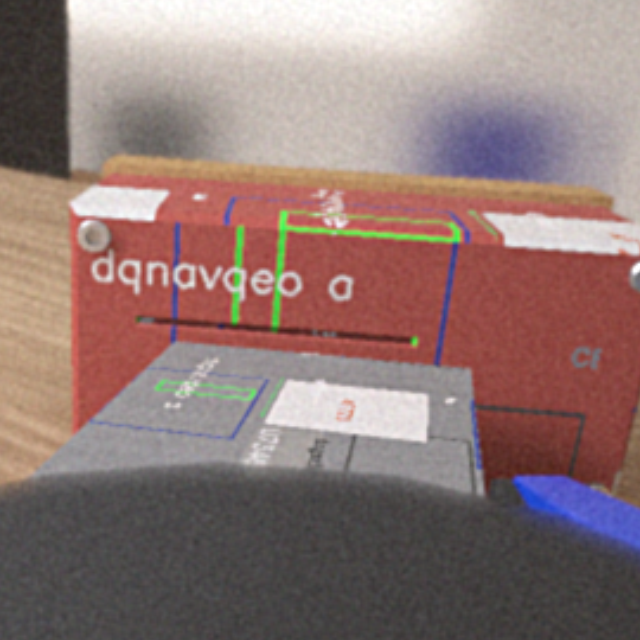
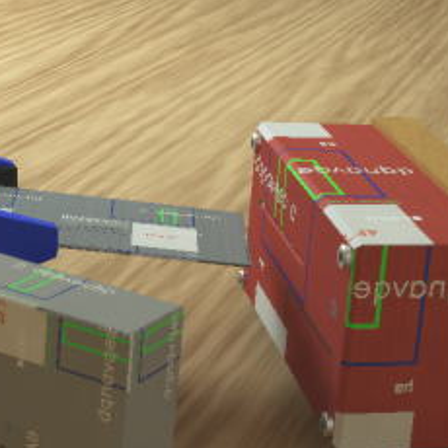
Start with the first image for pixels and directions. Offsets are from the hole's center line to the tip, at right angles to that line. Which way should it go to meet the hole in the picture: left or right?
Left

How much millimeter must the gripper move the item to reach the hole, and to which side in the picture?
7.8 mm to the left

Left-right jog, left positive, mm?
7.8 mm

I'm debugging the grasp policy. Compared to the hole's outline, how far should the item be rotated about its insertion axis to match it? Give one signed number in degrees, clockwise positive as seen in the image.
3°

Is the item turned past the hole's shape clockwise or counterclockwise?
counterclockwise

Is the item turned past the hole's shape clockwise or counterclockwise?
counterclockwise

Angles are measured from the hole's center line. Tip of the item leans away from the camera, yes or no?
Yes

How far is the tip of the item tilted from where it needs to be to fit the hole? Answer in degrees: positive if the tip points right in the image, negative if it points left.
+10°
